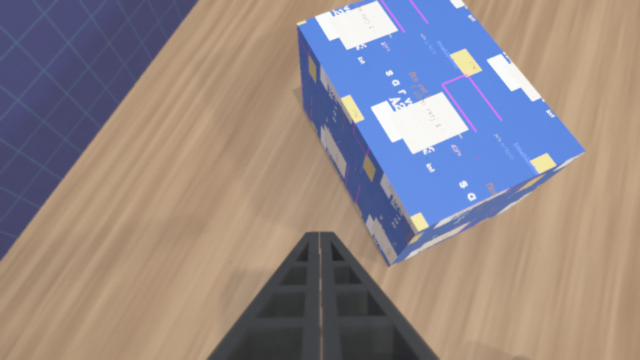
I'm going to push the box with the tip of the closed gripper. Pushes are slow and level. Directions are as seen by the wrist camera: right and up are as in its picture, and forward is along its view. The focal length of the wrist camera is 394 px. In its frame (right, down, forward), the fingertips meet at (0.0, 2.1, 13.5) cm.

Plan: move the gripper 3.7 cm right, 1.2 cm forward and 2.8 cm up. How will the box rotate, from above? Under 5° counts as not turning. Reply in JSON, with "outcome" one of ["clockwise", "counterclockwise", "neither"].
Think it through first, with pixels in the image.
The push goes from (319, 242) to (418, 161).
In the image, it goes mostly right.
The center of mass is at (412, 124). Projected to the push's height, it's at (426, 89).
The push's line passes below the center of mass.
Pushing right, below the center of mass, turns it counterclockwise.
Answer: {"outcome": "counterclockwise"}

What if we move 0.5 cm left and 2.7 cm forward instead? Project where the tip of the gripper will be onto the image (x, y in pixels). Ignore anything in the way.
(308, 232)

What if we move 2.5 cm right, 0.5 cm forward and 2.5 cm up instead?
(390, 168)
